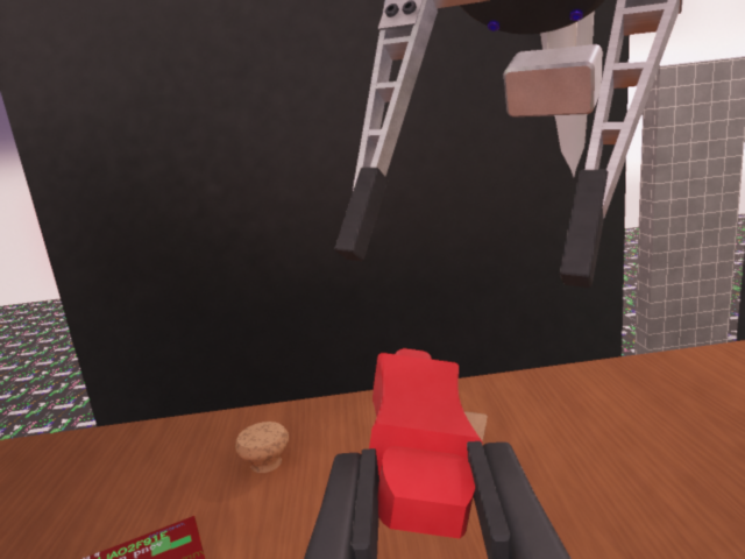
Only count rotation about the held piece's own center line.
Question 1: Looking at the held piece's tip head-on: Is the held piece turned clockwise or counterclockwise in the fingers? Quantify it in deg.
counterclockwise, 13°
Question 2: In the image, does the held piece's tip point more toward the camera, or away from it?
away
